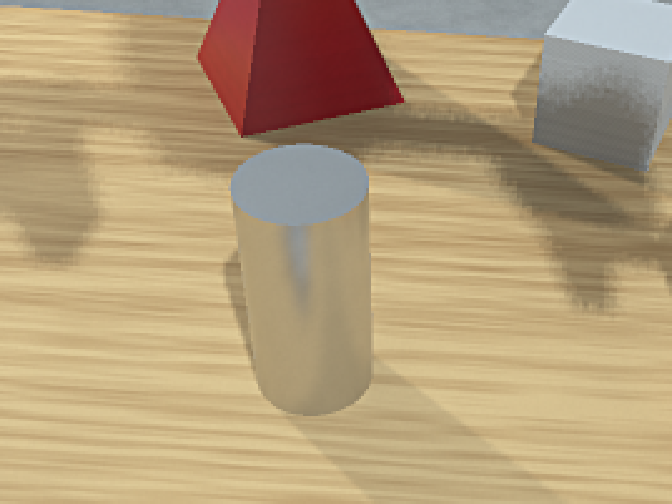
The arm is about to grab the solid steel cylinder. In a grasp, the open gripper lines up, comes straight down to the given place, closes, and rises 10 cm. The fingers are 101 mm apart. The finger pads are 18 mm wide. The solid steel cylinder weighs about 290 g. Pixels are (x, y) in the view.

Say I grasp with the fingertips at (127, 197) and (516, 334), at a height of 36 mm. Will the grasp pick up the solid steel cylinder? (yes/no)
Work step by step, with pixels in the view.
Way in: clear.
The fingers overlap it by 21 mm from their tips.
Width at the pads: 28 mm
Once gripped, the pads press on it head-on.
Weight: about 290 g
Center of mass: (308, 285), 0 mm horizontally from the middle of where it's gripped
The pads can hold that.
Answer: yes
